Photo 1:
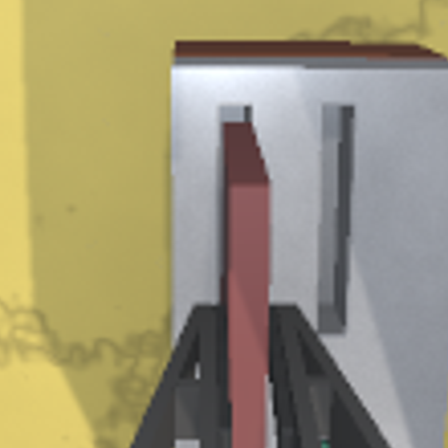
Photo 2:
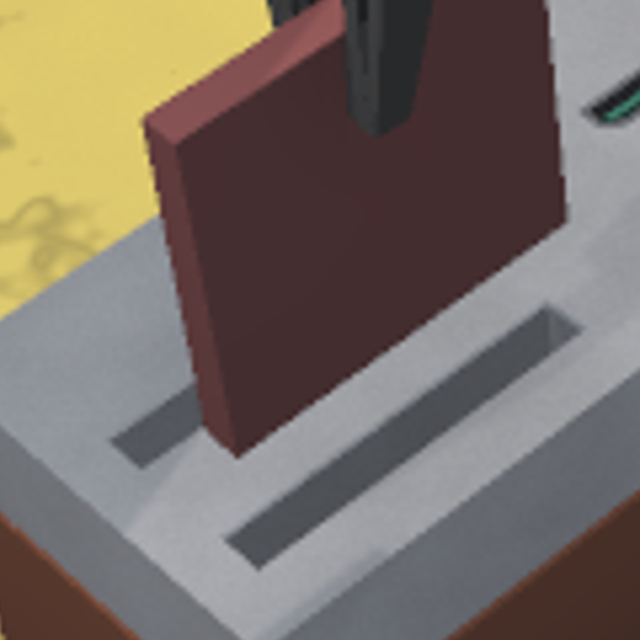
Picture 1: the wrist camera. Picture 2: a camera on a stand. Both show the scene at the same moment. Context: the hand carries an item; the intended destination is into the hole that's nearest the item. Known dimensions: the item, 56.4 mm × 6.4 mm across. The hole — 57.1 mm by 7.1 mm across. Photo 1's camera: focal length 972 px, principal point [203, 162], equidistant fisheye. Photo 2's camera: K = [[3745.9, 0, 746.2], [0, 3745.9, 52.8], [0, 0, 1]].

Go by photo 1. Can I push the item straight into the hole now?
Yes. It's lined up and straight, so guide it straight in.
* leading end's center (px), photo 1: [235, 251]
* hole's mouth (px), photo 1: [233, 225]
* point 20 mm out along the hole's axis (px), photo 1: [236, 250]
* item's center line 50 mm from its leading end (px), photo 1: [246, 340]
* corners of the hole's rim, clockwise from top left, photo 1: [219, 105], [249, 105], [247, 336], [218, 336]
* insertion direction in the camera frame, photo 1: [0.00, -0.21, 0.98]
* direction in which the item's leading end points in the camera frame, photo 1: [0.00, -0.21, 0.98]
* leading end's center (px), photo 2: [391, 325]
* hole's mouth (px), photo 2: [406, 431]
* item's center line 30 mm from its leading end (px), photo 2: [367, 163]
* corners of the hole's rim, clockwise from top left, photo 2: [223, 537], [546, 302], [581, 329], [257, 567]
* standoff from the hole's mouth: 0.0213 m
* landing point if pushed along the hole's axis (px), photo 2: [407, 432]
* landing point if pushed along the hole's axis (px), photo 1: [232, 224]
